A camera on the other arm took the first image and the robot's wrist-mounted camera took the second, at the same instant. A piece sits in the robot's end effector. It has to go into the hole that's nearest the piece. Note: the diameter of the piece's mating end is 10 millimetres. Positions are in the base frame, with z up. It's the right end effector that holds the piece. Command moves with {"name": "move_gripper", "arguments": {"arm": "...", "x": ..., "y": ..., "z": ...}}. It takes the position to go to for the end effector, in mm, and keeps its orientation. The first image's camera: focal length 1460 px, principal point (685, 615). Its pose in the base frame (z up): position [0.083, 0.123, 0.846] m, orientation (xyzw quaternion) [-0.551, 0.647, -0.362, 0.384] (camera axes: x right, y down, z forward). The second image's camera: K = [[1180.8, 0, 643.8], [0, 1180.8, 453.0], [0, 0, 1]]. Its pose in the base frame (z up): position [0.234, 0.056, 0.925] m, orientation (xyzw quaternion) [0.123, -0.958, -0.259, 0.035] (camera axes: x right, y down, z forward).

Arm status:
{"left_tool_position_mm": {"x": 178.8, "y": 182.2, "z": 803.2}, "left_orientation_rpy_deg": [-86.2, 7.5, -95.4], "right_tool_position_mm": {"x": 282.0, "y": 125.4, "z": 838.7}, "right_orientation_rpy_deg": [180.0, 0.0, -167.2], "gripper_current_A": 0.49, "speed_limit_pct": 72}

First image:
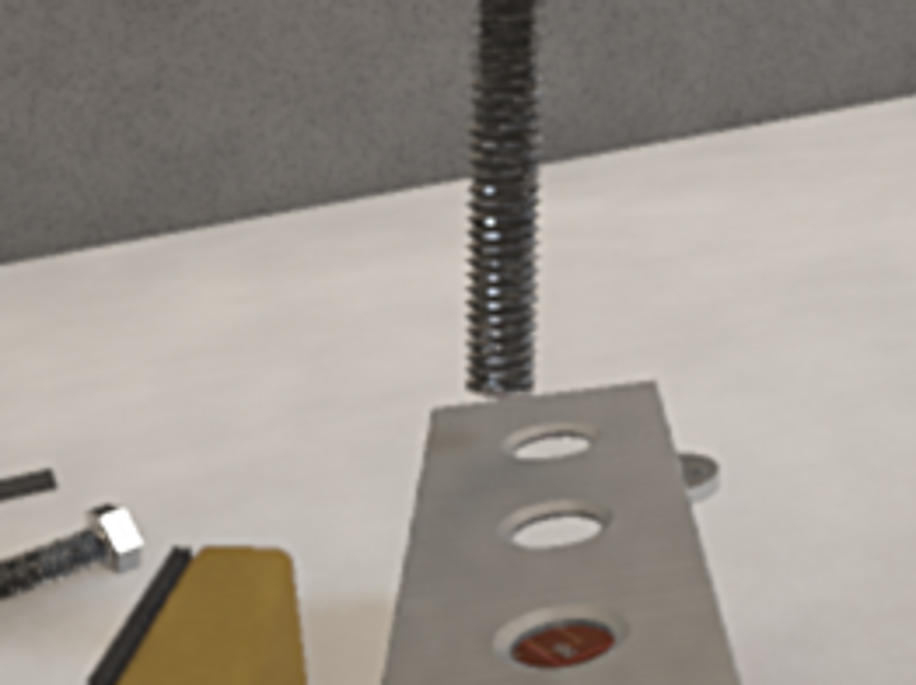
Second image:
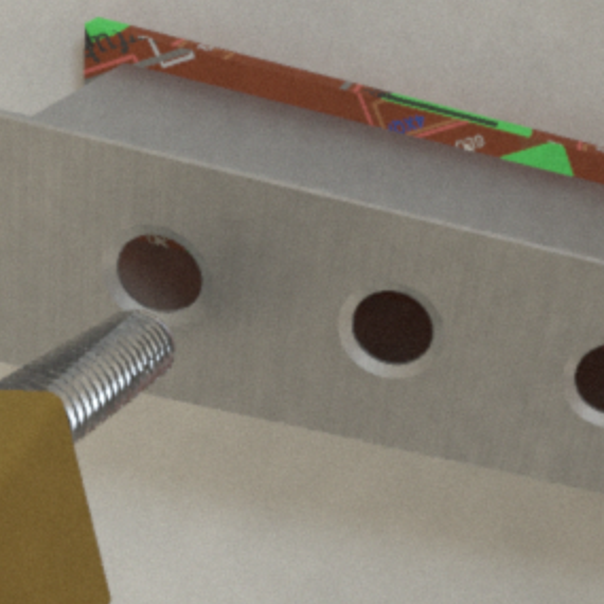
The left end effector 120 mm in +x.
{"name": "move_gripper", "arguments": {"arm": "left", "x": 298.8, "y": 182.2, "z": 803.2}}
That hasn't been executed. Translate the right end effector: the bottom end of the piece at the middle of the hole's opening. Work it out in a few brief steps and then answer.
Now at {"x": 282.0, "y": 125.4, "z": 838.7}
Move by {"x": 0.9, "y": -6.0, "z": -8.3}
x: 282.0 + 0.9 = 282.9
y: 125.4 - 6.0 = 119.4
z: 838.7 - 8.3 = 830.4
Answer: {"name": "move_gripper", "arguments": {"arm": "right", "x": 282.9, "y": 119.4, "z": 830.4}}
